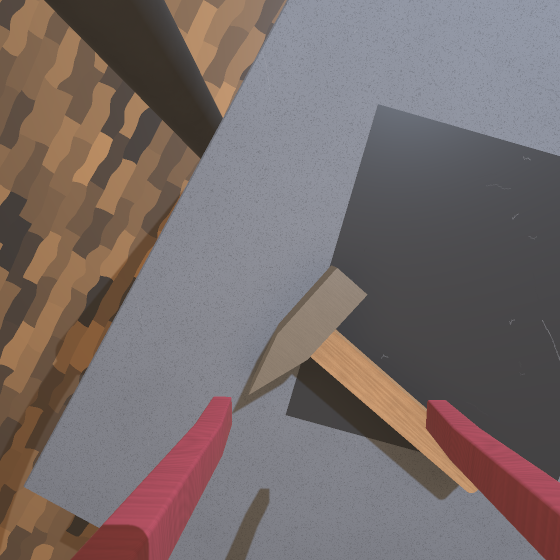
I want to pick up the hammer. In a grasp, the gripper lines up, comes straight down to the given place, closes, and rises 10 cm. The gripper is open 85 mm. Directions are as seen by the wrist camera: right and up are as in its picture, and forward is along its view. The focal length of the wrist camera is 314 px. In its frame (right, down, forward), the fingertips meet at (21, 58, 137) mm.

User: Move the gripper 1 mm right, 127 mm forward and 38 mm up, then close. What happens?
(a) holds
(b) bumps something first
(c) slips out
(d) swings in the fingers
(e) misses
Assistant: d

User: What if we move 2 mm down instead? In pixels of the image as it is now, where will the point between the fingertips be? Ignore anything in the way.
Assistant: (328, 418)

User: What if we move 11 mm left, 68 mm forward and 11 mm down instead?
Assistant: (296, 385)
